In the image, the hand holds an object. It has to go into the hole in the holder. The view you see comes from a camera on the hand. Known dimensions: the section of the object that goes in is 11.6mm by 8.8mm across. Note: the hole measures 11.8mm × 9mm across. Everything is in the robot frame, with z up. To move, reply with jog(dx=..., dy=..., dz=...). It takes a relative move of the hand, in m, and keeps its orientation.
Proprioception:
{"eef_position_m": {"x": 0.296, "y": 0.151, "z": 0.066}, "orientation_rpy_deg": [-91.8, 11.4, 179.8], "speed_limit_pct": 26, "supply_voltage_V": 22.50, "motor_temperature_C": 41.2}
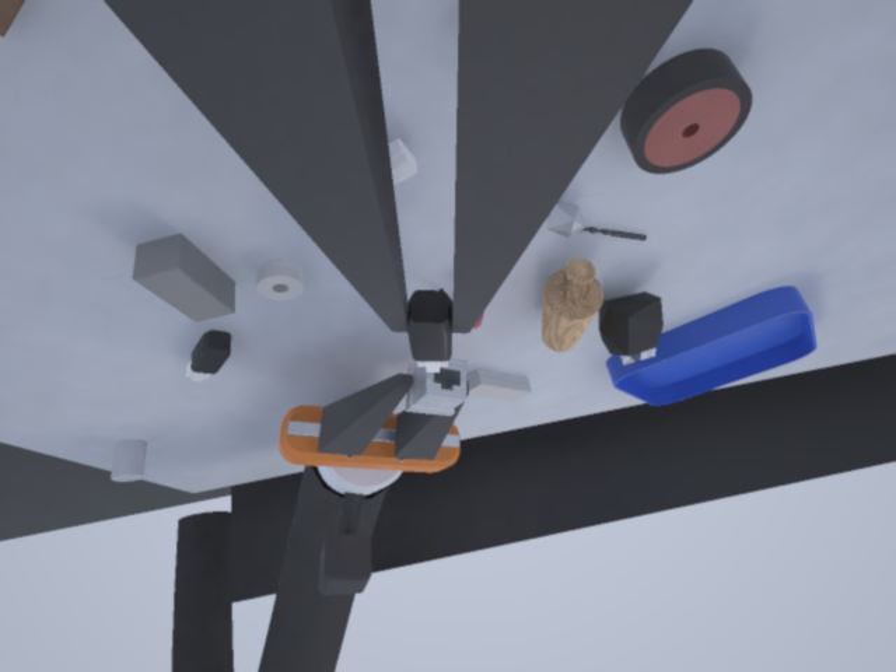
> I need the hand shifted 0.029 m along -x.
jog(dx=-0.029, dy=0.000, dz=0.000)
